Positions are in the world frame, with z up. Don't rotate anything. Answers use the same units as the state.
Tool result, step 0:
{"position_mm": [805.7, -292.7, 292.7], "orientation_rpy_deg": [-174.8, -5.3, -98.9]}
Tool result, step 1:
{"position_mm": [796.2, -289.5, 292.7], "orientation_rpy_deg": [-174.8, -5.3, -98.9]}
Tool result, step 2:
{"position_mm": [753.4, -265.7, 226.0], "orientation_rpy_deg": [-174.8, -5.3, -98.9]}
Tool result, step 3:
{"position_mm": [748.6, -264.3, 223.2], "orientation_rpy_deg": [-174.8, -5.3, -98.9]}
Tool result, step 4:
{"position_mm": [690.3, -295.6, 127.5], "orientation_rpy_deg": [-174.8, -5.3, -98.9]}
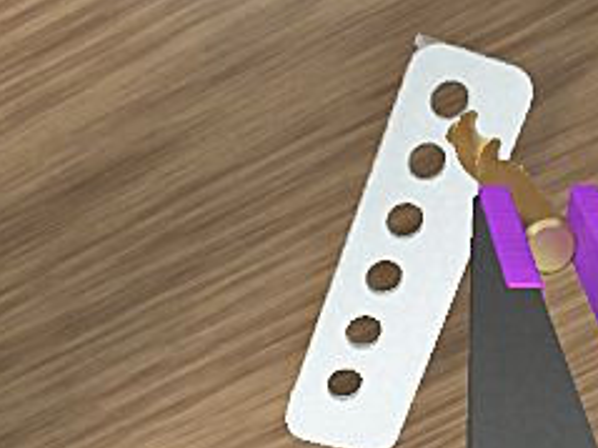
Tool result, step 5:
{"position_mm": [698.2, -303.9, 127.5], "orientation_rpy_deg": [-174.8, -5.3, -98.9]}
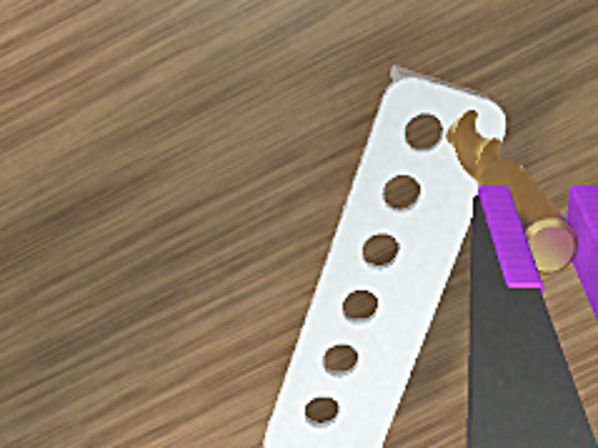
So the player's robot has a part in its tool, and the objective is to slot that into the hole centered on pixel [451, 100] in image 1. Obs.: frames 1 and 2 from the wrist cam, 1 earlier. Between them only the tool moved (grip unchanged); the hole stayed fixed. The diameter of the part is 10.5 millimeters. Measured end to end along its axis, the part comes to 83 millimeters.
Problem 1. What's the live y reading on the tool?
-303.9
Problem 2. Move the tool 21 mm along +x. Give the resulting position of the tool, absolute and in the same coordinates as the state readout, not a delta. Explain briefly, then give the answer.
Now at [698.2, -303.9, 127.5]
Move by [21.0, 0.0, 0.0]
x: 698.2 + 21.0 = 719.2
y: -303.9 + 0.0 = -303.9
z: 127.5 + 0.0 = 127.5
Final answer: [719.2, -303.9, 127.5]
